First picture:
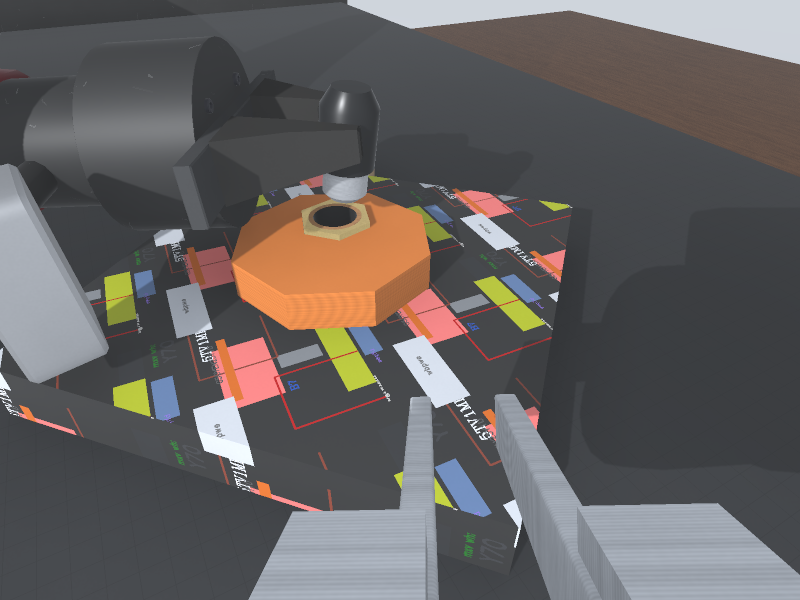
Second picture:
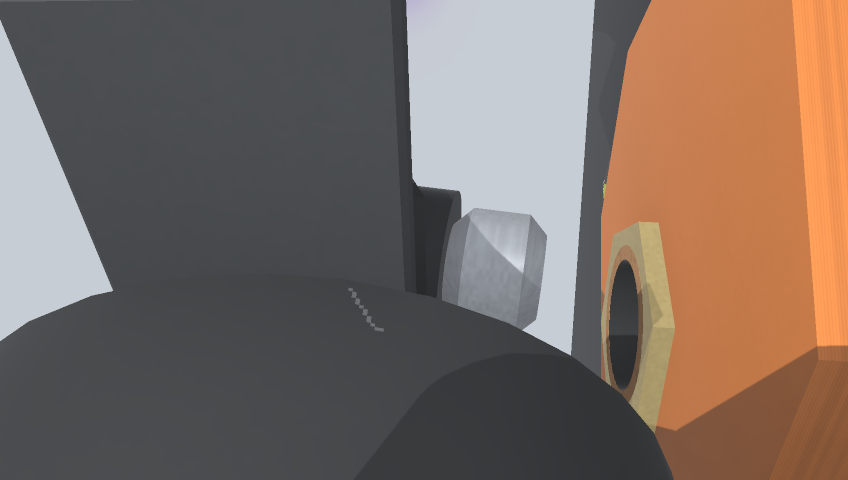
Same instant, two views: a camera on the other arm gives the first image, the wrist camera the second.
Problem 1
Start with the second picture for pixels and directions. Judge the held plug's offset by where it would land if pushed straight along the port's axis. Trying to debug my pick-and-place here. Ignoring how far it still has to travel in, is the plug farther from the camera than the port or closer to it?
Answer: Farther

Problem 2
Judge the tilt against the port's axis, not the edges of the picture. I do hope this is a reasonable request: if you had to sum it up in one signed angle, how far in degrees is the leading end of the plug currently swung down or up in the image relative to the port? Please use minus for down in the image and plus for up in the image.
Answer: -5°

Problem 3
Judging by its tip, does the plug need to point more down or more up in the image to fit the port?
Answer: up

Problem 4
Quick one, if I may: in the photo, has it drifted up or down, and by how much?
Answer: Up, 6.3 mm

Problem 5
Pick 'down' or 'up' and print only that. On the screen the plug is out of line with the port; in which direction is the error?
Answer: up

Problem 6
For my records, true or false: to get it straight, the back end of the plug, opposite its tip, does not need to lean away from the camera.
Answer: True

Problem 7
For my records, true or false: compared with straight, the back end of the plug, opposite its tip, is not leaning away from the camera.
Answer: False

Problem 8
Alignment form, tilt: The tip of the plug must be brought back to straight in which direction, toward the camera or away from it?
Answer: The tip must be brought back 4° away from the camera.
